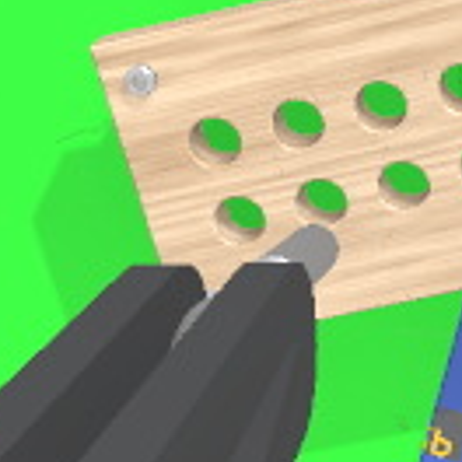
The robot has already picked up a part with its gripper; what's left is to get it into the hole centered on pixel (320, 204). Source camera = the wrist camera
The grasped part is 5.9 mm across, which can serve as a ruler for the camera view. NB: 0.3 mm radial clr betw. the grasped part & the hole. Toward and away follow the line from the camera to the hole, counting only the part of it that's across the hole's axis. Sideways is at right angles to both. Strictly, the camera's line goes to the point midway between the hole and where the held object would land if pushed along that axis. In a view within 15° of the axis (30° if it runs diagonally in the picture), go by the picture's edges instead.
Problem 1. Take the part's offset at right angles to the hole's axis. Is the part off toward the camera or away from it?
toward

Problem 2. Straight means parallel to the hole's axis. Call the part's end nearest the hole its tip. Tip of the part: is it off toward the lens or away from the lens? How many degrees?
Away from the lens, 16°

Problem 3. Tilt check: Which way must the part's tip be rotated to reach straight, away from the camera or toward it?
The tip must be rotated 16° toward the camera.

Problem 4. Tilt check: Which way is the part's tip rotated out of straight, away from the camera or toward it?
The tip is rotated 16° away from the camera.

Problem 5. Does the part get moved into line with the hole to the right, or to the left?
left
